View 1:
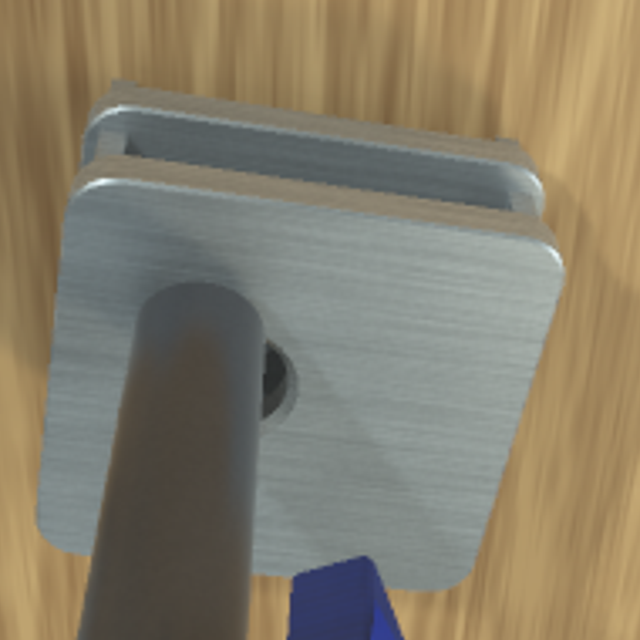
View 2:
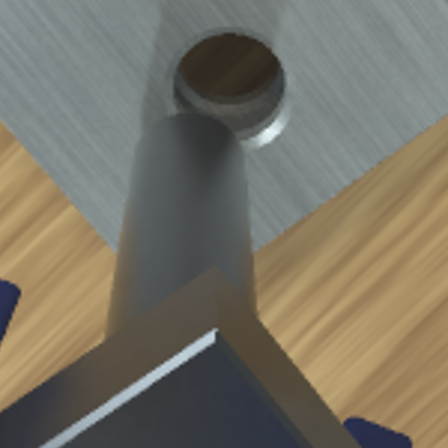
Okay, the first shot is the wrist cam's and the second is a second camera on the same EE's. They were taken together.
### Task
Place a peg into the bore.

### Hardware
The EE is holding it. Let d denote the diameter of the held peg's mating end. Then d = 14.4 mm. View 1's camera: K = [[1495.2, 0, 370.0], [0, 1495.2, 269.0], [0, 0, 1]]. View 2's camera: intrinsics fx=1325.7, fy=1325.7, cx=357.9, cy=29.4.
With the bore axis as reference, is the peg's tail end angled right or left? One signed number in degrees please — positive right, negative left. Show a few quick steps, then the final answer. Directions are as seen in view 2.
Leading end at x=188, y=162
50 mm back along its center line: x=181, y=351
If it were straight, that would be at x=173, y=347
The difference has a component of 8.7 px right
At about 11.0 px/mm, that's 8.7 / 11.0 = 0.8 mm
Its tail end leans asin(0.8 / 50) = 1° that way, so its leading end points left
Answer: 1

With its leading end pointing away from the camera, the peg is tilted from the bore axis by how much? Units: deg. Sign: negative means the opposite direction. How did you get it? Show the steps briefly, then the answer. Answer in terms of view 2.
If it were straight, the peg would be seen about 20° from end-on
It's seen about 20° from end-on
Its tail end leans 20 - 20 = 0°
Answer: 0

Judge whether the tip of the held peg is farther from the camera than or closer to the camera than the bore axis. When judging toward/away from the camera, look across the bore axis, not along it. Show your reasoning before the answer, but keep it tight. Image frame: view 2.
View 2: leading end at x=188, y=162, bore at x=230, y=90
View 1: leading end at x=200, y=326, bore at x=224, y=386
Let g be the gap along the axis, d the offset away from view 2's camera, and s the offset to the right in view 2
s ≈ -4.9 mm
In view 2 it looks 9.1 mm out along the axis: 0.29 g + 0.96 d + 0.05 s = 9.1
In view 1 it looks -6.5 mm out along the axis: 0.62 g - 0.55 d + 0.56 s = -6.5
Solving: g = 2.0 mm, d = 9.1 mm
Answer: farther

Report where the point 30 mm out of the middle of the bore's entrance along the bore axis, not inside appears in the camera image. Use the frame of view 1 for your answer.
x=212, y=575

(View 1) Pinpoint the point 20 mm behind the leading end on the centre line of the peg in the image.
x=186, y=445

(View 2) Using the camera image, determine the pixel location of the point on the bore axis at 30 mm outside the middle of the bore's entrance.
x=230, y=171

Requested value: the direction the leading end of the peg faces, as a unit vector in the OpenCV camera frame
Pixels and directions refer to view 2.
[-0.11, -0.25, 0.96]

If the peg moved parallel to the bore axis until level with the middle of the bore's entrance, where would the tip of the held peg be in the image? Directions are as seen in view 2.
x=189, y=156

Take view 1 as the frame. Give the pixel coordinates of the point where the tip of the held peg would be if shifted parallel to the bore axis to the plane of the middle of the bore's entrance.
x=201, y=315

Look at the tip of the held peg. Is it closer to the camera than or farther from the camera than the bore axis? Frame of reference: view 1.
closer

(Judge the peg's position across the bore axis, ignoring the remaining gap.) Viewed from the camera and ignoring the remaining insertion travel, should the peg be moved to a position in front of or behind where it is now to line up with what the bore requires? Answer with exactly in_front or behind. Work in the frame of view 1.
behind
